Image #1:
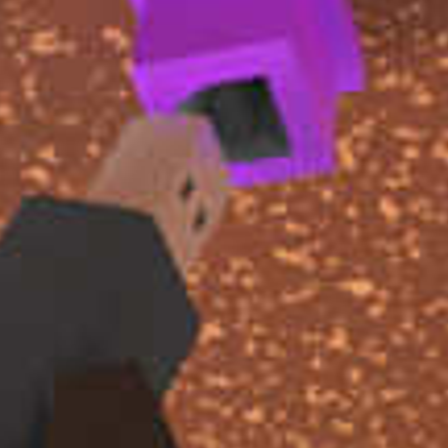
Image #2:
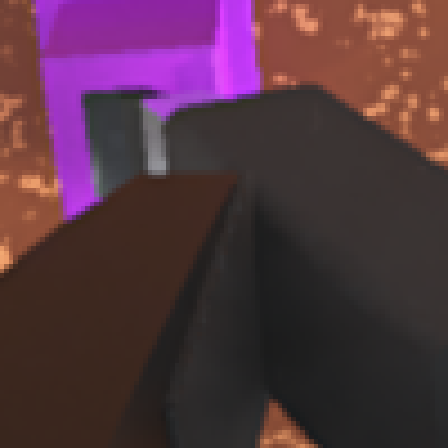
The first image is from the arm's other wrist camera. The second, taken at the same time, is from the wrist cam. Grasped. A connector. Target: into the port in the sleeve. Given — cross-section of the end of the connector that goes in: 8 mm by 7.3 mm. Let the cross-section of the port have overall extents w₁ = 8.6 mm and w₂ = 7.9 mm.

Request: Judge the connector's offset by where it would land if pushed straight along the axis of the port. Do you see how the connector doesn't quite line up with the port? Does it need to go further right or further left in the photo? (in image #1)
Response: It needs to go further right.
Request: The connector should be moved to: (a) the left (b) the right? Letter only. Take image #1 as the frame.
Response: b
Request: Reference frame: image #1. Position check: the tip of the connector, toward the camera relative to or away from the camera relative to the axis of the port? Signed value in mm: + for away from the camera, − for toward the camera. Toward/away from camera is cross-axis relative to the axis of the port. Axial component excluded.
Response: 1.7
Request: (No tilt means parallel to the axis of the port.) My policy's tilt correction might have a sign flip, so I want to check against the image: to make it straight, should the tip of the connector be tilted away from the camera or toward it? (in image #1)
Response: The tip should be tilted away from the camera.
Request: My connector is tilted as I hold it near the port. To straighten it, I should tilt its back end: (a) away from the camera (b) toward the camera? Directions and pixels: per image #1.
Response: b
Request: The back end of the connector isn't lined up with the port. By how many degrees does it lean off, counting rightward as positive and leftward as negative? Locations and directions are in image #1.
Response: -18°
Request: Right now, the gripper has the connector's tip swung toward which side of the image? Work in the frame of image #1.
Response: Right
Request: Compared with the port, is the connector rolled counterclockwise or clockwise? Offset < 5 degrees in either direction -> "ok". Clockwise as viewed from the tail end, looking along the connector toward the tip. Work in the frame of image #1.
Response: ok
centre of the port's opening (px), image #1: [233, 123]
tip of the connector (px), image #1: [182, 146]
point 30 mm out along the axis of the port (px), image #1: [199, 413]
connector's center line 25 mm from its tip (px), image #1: [37, 395]
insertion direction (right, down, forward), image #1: [0.14, -0.54, 0.83]
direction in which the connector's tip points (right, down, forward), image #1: [0.44, -0.64, 0.63]
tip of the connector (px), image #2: [193, 142]
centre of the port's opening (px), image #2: [139, 140]
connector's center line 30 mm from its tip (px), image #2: [360, 288]
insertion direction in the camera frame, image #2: [-0.14, -0.33, 0.94]
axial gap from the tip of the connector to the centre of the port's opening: 1.6 mm
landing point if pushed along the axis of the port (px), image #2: [194, 134]
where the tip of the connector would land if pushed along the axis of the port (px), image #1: [184, 133]
